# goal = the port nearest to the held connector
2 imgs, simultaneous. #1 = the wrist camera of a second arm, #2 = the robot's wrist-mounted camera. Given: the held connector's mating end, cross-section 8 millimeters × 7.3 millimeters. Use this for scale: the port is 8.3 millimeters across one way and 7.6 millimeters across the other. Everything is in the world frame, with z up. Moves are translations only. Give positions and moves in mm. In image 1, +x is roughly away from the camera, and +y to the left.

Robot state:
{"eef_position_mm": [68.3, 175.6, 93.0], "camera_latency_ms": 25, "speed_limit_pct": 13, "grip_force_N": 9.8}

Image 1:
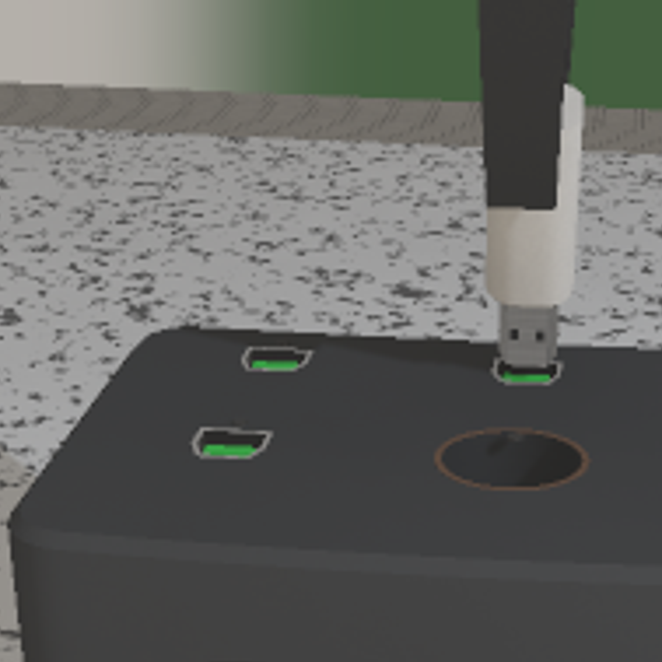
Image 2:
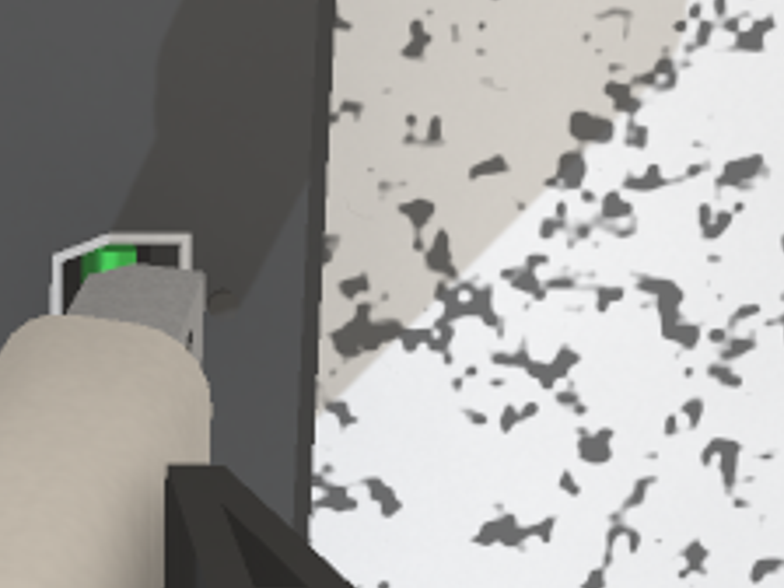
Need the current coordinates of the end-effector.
[68.3, 175.6, 93.0]
